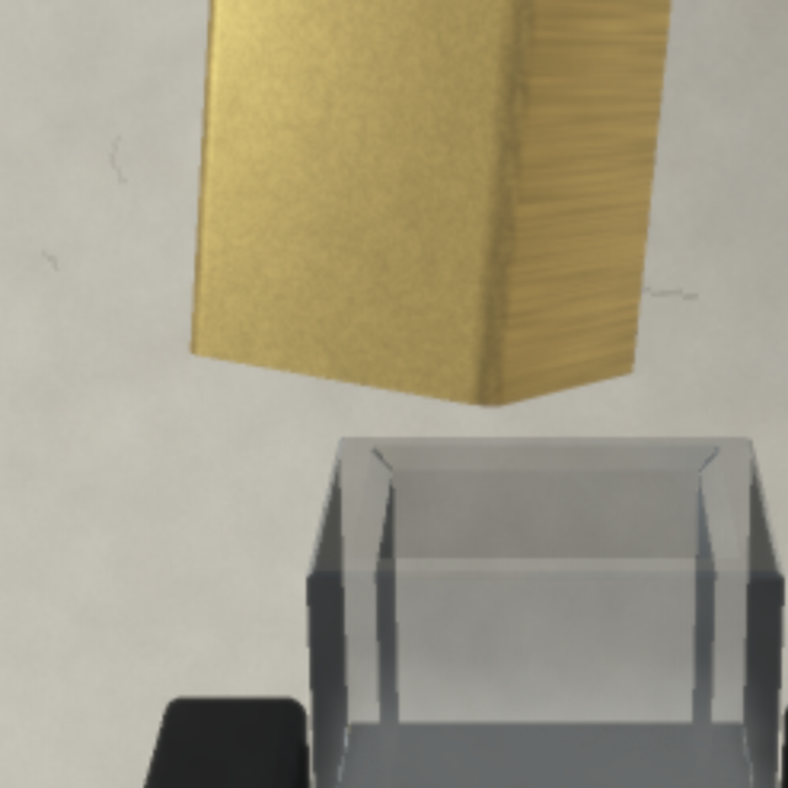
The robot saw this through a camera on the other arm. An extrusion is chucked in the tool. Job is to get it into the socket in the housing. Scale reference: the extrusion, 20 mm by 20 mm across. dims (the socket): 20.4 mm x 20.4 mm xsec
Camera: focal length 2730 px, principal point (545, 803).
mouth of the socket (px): (545, 498)
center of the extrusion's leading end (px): (417, 362)
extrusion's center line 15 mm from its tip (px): (438, 100)
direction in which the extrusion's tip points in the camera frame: [-0.09, 0.95, 0.31]
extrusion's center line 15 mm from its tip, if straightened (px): (412, 102)
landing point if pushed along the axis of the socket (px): (420, 540)

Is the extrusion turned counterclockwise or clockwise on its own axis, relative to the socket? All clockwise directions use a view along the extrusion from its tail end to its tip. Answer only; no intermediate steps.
clockwise

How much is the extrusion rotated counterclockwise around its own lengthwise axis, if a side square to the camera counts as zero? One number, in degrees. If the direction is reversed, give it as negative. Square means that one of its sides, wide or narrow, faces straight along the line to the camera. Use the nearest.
-28

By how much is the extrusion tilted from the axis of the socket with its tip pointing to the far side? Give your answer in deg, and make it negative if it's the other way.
-6

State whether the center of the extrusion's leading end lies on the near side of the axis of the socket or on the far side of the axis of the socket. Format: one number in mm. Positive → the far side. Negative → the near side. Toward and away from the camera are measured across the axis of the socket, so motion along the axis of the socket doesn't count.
-8.1

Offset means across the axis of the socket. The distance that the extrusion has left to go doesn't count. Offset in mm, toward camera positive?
8.1 mm
